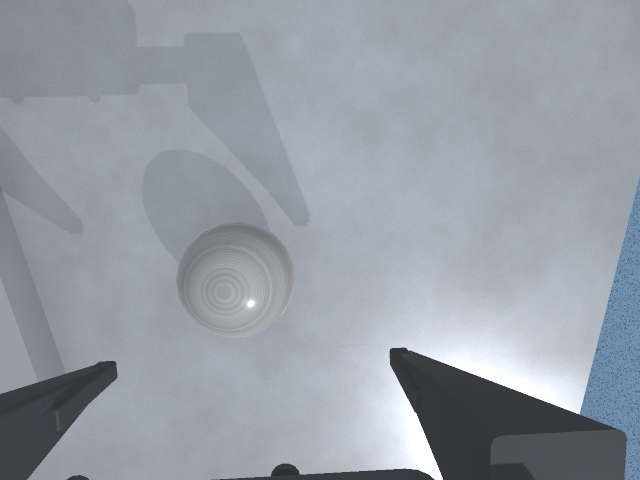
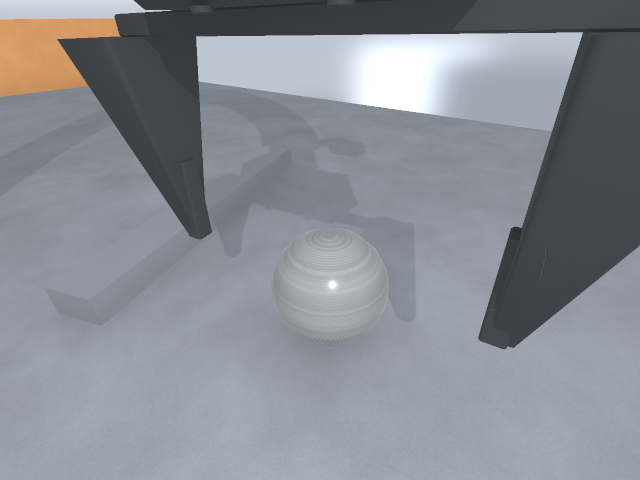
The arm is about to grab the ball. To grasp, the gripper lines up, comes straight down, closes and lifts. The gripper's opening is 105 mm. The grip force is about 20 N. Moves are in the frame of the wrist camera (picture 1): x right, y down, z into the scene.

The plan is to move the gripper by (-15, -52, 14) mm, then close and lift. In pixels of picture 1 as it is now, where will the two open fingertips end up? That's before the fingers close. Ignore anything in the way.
(103, 235) and (349, 226)

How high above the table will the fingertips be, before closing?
34 mm

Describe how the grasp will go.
It slips out as the fingers close.

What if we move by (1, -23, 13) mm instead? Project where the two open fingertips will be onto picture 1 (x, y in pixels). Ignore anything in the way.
(136, 303) and (385, 293)
